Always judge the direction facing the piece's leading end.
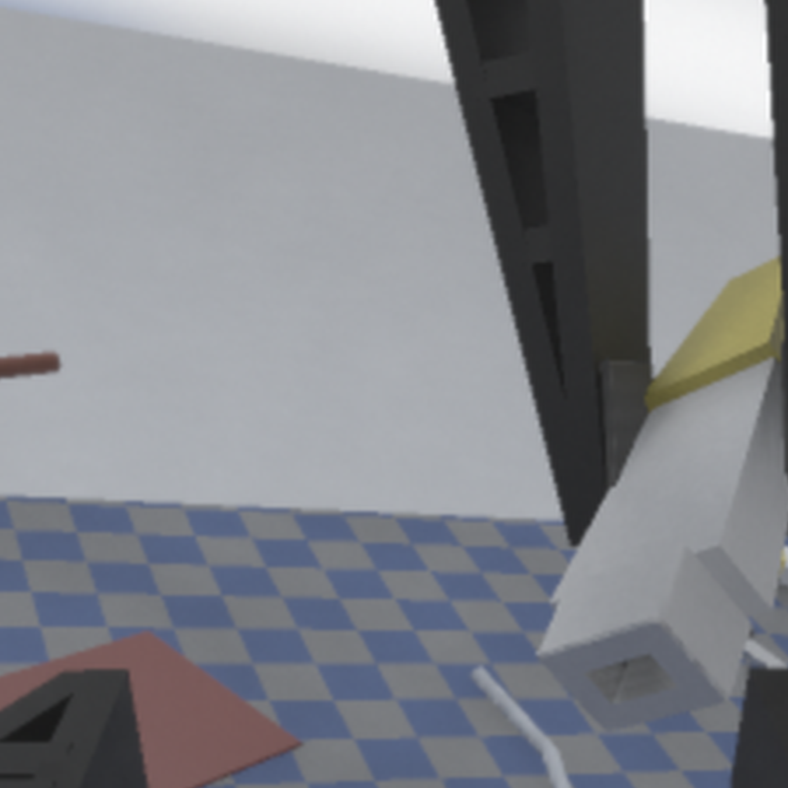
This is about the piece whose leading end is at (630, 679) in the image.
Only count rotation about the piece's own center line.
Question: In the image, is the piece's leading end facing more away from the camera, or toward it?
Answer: toward

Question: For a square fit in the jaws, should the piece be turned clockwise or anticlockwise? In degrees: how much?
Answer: clockwise, 20°

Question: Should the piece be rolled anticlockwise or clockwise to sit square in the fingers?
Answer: clockwise
